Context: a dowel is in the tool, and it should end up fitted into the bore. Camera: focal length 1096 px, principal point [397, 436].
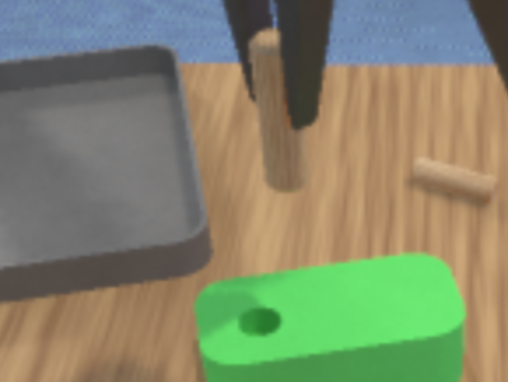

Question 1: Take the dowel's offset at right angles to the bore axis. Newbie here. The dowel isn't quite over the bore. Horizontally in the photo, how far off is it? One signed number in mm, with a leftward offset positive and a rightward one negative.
-12.0 mm
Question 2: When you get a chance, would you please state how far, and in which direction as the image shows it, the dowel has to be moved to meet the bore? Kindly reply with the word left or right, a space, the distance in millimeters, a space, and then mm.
left 12.0 mm
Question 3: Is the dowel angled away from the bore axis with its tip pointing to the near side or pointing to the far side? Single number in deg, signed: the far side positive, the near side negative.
0
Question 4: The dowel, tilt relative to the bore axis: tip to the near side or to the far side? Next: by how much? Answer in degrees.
0 degrees
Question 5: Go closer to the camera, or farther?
Closer.
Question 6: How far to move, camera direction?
8.0 mm toward the camera.
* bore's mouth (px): [259, 321]
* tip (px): [288, 183]
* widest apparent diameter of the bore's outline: 45 px
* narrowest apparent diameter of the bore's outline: 29 px
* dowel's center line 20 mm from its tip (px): [281, 114]
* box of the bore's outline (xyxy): [237, 307, 282, 336]
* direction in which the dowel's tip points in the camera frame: [0.01, 0.68, 0.73]
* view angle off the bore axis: 49 degrees
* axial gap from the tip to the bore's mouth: 39.5 mm
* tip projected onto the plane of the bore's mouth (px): [299, 299]
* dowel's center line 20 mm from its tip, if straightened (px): [281, 115]
